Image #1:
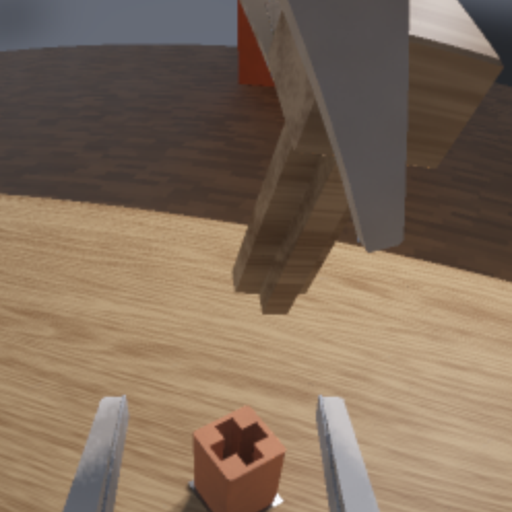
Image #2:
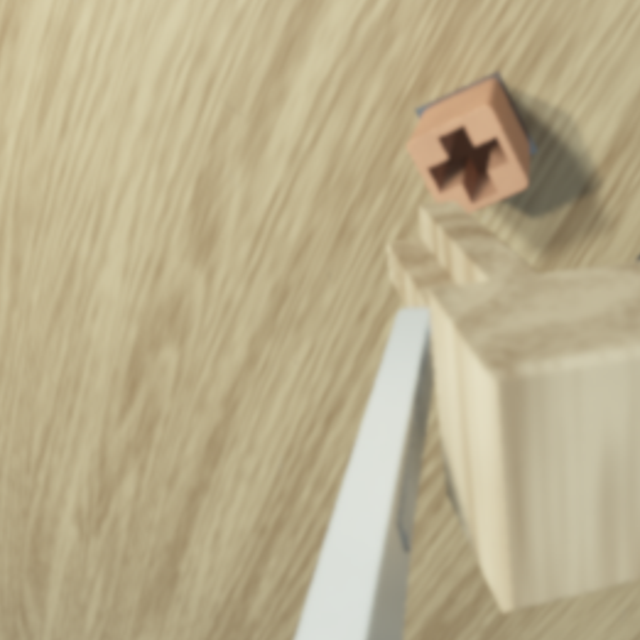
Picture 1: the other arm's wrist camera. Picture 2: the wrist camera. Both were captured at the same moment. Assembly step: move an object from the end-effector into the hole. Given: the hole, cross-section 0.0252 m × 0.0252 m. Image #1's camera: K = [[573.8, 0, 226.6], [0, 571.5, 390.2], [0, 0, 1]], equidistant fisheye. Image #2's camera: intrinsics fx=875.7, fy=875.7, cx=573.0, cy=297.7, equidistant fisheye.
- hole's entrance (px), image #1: (239, 441)
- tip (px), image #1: (269, 282)
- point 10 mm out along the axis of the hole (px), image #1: (240, 427)
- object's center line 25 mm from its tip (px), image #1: (290, 236)
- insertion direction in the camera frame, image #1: [-0.03, 0.65, 0.76]
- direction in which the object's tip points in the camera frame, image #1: [-0.19, 0.38, 0.90]
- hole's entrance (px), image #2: (468, 165)
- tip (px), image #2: (440, 253)
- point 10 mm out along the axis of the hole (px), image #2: (465, 174)
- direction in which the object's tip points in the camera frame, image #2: [-0.35, -0.30, 0.89]
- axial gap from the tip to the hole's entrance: 87.9 mm
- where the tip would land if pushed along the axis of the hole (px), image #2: (467, 148)
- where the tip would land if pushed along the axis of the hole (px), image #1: (252, 440)

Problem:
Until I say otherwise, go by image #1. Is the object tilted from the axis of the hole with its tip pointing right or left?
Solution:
left

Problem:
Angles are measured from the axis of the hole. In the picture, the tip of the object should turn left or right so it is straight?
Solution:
right

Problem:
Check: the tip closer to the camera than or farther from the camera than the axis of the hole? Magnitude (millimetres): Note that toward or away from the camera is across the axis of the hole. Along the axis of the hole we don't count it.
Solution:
1.3 mm farther

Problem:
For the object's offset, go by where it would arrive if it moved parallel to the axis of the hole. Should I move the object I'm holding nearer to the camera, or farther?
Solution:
I should move it nearer.

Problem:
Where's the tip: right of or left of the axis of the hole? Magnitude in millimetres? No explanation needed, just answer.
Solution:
5.6 mm right

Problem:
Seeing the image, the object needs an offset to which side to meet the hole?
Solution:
The left

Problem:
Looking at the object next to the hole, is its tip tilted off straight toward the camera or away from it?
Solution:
Its tip is tilted off away from the camera.

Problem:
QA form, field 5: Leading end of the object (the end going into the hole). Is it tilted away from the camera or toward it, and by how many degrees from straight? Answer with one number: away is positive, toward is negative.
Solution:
16°

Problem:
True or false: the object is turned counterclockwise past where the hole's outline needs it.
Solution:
False
